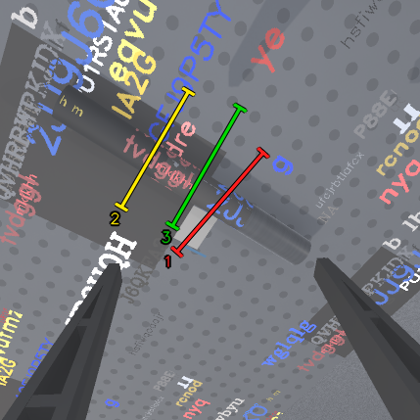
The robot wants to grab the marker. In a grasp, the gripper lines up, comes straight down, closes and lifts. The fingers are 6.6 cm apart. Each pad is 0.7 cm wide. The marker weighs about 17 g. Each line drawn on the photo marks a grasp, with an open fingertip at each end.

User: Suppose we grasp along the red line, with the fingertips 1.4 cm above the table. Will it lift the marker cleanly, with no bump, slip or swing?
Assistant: No
